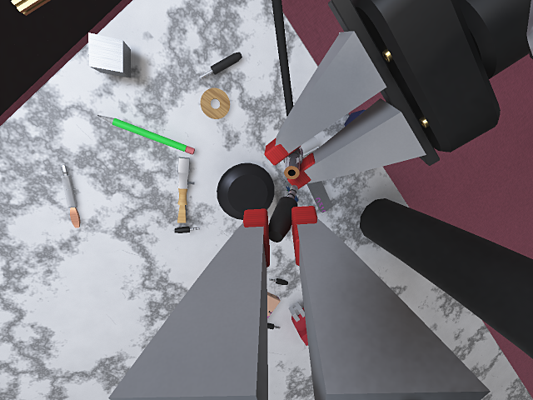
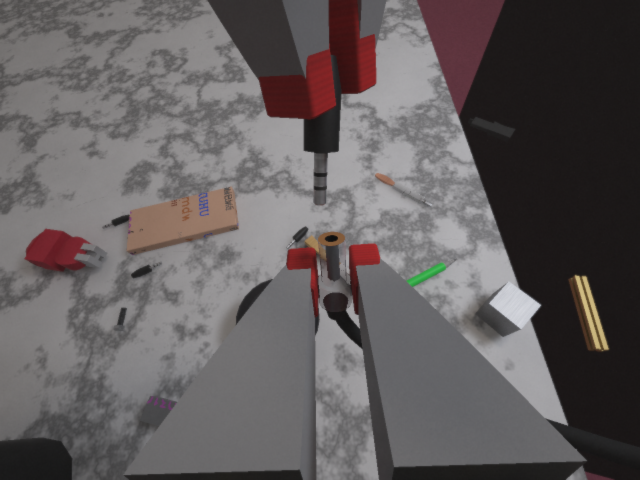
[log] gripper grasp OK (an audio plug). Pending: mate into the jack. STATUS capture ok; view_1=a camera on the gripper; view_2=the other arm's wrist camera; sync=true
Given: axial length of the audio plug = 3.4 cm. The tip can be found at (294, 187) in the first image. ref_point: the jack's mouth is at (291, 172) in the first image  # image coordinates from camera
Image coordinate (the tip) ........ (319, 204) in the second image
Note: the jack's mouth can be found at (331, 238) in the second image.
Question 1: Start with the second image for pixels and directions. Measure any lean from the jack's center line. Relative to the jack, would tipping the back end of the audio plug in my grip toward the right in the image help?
No

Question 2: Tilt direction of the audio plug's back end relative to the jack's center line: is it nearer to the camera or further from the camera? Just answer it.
further

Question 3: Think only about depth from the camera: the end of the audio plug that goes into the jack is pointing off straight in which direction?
Toward the camera

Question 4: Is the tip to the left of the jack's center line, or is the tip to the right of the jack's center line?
left

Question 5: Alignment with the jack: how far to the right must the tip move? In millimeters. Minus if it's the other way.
+2.6
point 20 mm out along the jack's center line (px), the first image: (289, 194)
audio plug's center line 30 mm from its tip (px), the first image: (278, 228)
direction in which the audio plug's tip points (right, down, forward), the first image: [0.31, -0.57, 0.76]
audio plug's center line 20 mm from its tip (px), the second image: (321, 125)
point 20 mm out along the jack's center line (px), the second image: (327, 171)
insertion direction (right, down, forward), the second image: [0.08, 0.86, 0.51]
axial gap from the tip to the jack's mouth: 11.3 mm
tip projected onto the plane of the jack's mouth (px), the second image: (322, 240)
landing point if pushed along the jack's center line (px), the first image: (295, 175)

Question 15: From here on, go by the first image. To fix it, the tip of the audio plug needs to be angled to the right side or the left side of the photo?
It needs to be angled to the left side.
